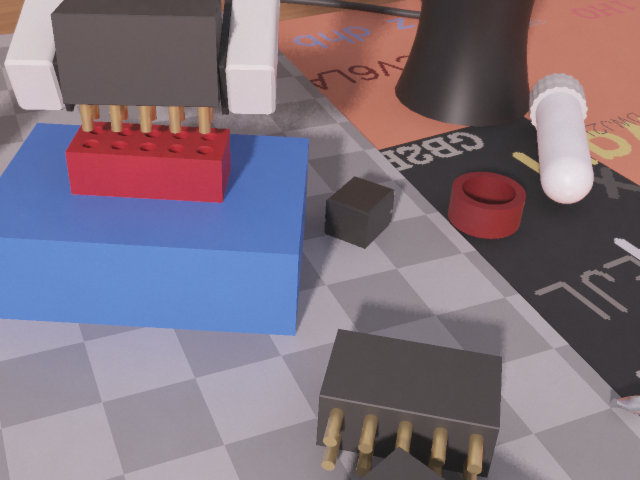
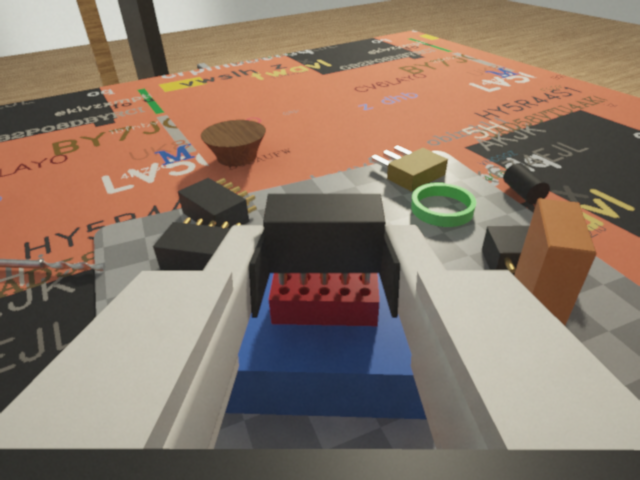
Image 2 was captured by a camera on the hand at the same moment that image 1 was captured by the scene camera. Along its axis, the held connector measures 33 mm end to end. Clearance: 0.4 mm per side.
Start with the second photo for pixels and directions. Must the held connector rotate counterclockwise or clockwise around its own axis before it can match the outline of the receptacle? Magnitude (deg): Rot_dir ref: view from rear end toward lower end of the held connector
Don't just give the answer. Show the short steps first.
Across its lower end, its midline runs from (280, 275) to (368, 275)
Matched to the receptacle, that would run from (280, 273) to (368, 276)
So it's rolled about 2° counterclockwise
Final answer: clockwise, 2 degrees

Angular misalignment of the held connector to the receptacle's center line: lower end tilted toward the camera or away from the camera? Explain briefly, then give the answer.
Lower end at (324, 275)
30 mm back along its center line: (324, 214)
If it were straight, that would be at (322, 211)
The difference has a component of 2.8 px toward the camera
At about 1.58 px/mm, that's 2.8 / 1.58 = 1.8 mm
Its rear end leans asin(1.8 / 30) = 3° that way, so its lower end points away from the camera
Final answer: away

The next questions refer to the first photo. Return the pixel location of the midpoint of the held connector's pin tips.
(148, 124)

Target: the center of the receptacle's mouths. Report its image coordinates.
(150, 140)

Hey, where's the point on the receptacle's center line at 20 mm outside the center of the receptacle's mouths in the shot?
(144, 74)

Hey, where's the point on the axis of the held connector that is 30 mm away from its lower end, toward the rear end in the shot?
(139, 17)

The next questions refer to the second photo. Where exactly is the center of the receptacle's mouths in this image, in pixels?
(324, 284)

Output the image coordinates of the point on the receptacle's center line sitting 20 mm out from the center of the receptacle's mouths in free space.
(323, 244)

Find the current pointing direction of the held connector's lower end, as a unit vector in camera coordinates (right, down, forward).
[0.01, 0.76, 0.65]

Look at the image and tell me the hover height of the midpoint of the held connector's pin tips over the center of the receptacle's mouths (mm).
4.9 mm

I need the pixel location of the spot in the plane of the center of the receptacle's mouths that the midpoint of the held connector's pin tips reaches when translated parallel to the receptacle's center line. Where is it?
(324, 284)

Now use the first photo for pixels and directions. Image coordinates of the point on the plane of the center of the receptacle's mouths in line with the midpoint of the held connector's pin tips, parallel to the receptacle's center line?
(150, 140)

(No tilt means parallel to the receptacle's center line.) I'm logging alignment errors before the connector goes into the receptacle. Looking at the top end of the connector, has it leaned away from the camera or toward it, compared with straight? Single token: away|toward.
away

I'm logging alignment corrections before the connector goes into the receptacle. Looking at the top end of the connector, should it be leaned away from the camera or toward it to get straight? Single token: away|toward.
toward
